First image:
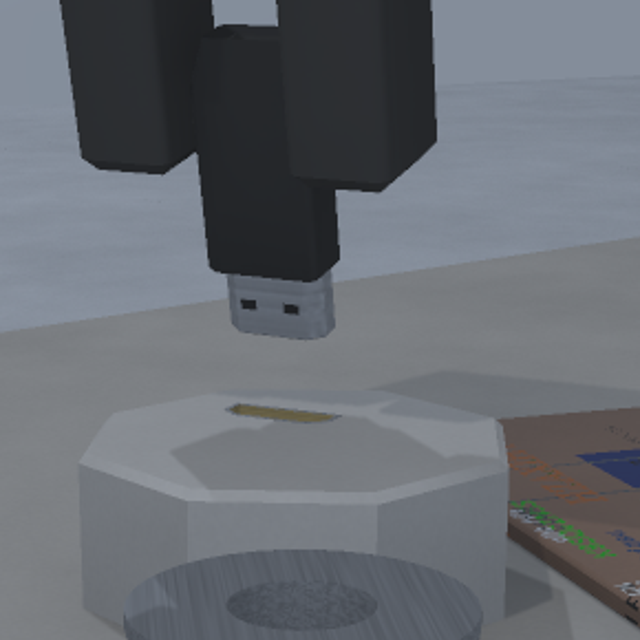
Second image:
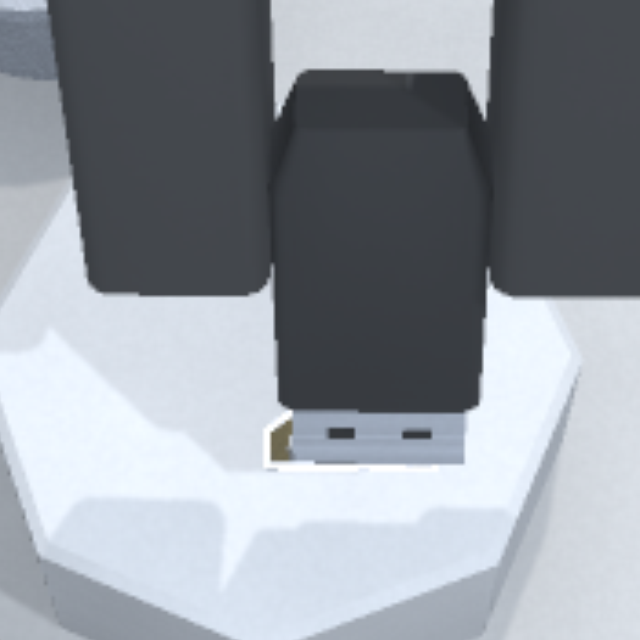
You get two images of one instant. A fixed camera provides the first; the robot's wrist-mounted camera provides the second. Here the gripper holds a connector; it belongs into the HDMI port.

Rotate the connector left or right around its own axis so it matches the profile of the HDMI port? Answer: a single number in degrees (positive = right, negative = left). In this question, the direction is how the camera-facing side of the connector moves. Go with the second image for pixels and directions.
0
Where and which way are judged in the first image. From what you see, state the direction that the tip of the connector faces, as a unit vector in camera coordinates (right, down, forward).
[0.10, 0.86, 0.49]
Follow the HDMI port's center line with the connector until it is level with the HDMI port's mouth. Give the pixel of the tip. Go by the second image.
[375, 490]
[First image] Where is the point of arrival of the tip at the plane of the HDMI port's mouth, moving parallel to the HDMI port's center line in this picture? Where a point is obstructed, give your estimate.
[280, 404]
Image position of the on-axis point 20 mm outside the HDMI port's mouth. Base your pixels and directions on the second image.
[355, 337]
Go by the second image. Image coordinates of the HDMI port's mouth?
[351, 439]
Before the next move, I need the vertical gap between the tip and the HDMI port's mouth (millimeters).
10.1 mm
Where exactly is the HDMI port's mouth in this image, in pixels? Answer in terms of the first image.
[278, 414]
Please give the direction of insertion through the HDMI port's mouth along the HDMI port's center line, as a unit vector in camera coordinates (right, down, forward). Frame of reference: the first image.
[0.02, 0.95, 0.30]
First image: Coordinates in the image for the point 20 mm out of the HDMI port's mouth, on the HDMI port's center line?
[278, 261]
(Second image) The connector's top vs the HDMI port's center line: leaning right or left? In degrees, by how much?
Left, 2°
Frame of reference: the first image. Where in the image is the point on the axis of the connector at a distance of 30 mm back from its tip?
[260, 108]
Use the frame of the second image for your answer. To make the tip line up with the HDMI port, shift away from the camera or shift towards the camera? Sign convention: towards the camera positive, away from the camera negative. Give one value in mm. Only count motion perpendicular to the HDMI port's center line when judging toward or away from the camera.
-4.7
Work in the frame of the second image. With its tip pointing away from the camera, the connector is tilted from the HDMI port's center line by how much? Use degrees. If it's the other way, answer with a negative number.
-13
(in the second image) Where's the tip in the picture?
[378, 443]
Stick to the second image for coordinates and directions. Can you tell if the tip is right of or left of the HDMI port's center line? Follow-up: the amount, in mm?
Right, 2.4 mm
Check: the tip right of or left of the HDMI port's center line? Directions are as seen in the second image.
Right
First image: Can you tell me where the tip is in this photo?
[280, 330]
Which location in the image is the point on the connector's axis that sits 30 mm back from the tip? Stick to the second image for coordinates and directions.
[380, 194]
